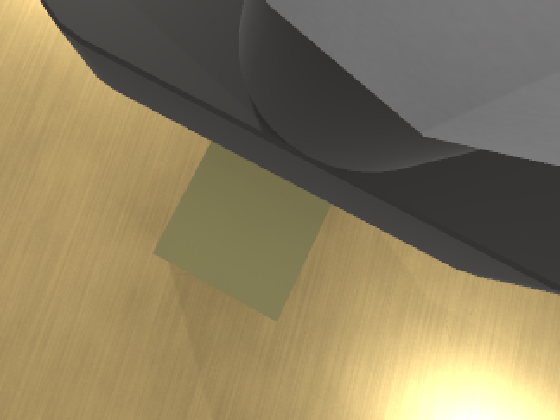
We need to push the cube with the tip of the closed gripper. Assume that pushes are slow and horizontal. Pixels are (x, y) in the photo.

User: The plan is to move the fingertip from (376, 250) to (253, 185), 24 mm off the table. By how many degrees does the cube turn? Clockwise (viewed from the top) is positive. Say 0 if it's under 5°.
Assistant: -23
